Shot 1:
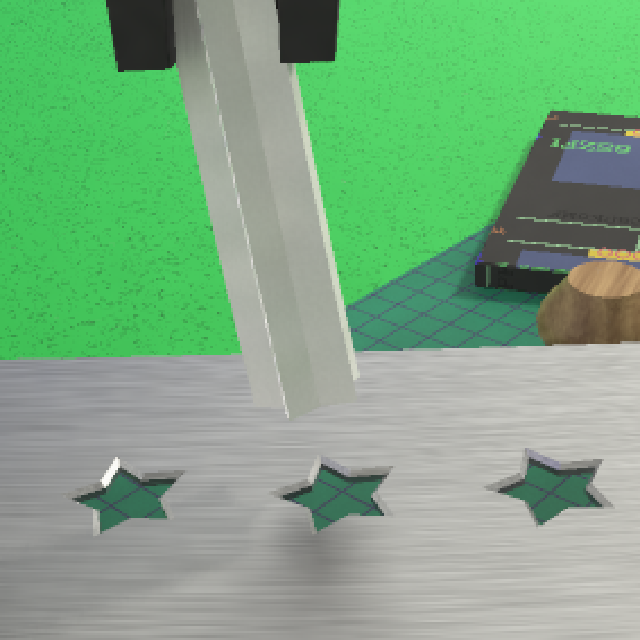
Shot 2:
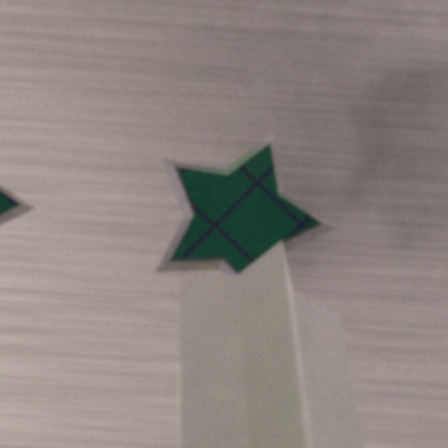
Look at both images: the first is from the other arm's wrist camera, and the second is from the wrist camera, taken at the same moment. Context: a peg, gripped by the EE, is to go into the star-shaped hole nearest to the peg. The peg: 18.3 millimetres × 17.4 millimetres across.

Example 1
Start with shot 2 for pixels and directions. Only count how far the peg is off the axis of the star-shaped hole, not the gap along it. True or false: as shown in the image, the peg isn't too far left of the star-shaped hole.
True
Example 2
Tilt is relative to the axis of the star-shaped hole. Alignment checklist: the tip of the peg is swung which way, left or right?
left
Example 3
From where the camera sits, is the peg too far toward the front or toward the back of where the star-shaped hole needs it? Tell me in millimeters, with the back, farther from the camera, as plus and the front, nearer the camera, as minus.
+4.2 mm
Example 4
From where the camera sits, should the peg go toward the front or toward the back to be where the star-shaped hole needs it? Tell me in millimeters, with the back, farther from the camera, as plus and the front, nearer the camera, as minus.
-4.2 mm
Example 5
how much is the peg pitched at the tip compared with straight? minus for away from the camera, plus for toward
+9°
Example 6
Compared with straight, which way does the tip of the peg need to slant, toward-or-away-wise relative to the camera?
Away from the camera
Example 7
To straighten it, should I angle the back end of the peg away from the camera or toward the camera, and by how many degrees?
Toward the camera, 9 degrees
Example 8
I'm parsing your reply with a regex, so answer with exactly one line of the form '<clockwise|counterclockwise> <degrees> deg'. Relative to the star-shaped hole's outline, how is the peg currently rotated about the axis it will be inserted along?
counterclockwise 2 deg
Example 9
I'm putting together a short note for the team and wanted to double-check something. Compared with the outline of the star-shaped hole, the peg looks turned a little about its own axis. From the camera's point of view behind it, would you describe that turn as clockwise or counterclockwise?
Counterclockwise
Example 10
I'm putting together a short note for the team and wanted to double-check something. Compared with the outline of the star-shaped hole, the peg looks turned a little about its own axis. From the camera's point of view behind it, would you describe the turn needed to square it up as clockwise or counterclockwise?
Clockwise
